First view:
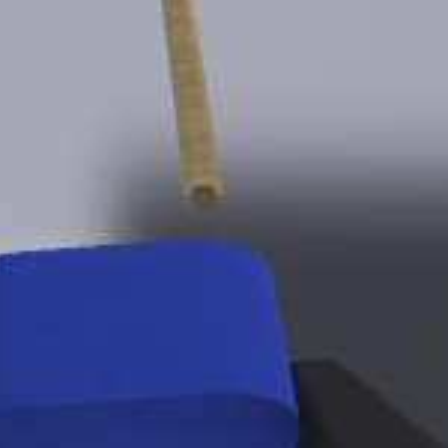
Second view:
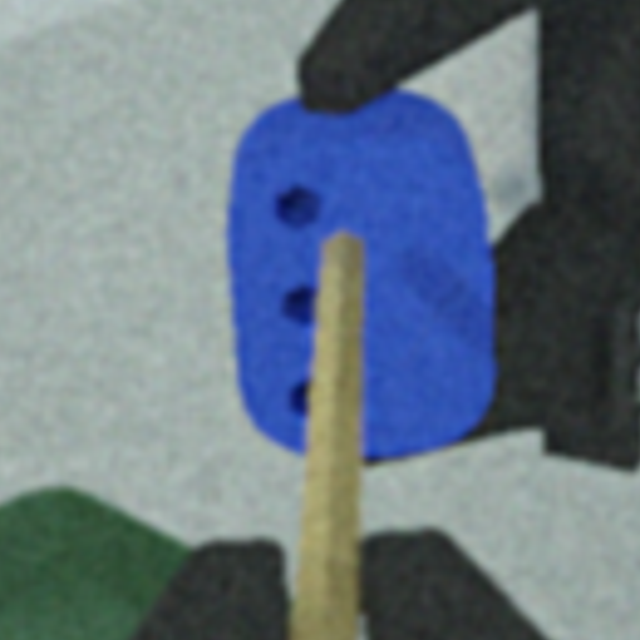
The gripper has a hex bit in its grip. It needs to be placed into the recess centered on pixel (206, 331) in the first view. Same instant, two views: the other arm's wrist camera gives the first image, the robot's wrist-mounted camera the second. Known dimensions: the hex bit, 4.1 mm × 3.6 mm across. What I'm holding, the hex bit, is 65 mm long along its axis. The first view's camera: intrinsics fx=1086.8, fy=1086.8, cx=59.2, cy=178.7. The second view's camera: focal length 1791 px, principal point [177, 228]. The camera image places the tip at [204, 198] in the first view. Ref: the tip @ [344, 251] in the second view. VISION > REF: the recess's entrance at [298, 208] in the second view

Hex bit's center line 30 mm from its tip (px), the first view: [179, 18]
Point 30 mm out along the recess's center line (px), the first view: [175, 119]
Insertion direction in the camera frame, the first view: [0.04, 0.79, -0.61]
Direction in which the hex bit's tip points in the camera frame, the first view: [0.02, 0.77, -0.64]
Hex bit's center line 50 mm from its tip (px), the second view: [329, 553]
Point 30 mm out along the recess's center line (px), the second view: [297, 346]
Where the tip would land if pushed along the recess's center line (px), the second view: [341, 191]
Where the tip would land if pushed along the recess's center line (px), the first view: [221, 310]

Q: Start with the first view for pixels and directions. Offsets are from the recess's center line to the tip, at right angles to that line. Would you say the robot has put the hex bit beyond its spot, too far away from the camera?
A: No

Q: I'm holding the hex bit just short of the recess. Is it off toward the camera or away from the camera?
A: It's off toward the camera.

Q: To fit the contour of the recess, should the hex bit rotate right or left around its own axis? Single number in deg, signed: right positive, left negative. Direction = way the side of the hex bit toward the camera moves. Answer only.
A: 0

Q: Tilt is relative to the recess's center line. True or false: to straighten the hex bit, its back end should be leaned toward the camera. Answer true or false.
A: true

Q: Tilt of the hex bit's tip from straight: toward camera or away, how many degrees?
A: Toward, 2°

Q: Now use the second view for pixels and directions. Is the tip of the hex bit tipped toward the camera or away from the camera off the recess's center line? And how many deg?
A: Away, 1°

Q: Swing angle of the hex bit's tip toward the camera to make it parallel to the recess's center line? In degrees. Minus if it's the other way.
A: 1
